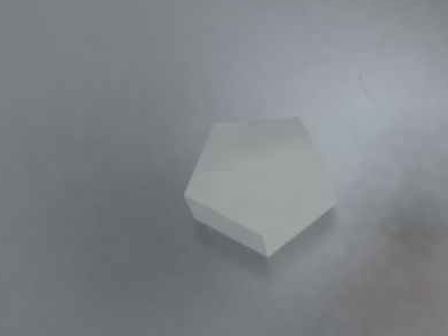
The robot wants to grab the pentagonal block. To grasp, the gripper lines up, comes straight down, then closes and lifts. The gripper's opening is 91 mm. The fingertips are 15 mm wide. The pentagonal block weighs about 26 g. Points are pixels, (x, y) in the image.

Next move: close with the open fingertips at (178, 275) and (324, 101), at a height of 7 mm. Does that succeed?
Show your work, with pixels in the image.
Way in: clear.
The fingers overlap it by 10 mm from their tips.
Width at the pads: 49 mm
Once gripped, the pads press on it head-on.
Weight: about 26 g
Center of mass: (261, 180), 3 mm horizontally from the middle of where it's gripped
The pads can hold that.
Answer: Yes.
